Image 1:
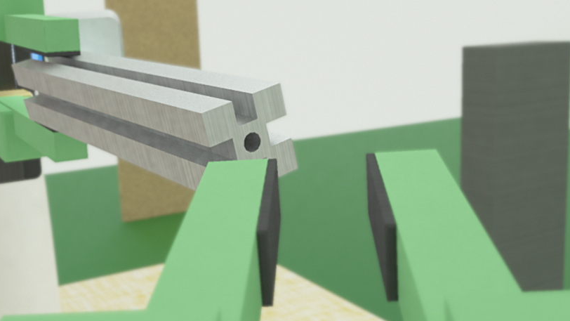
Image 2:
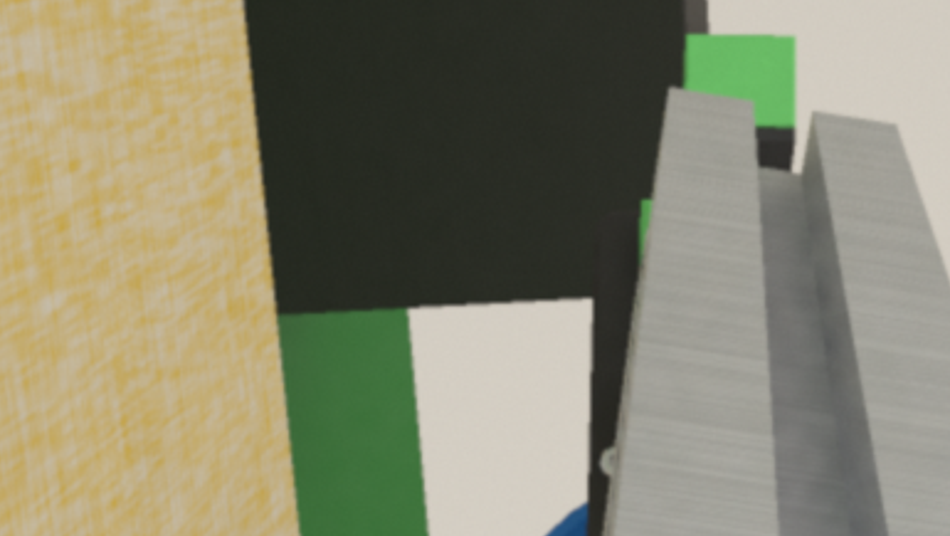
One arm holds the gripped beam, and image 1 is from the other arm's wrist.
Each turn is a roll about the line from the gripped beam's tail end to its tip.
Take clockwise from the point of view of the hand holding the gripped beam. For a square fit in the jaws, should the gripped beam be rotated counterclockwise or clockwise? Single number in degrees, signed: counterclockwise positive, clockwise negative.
+13
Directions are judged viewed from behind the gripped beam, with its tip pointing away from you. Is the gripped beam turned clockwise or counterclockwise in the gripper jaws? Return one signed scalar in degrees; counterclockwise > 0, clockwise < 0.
-13
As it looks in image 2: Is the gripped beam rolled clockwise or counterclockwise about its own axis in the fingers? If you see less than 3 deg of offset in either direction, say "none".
clockwise
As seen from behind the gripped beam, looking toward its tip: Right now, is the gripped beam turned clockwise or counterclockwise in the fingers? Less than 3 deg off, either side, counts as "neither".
clockwise
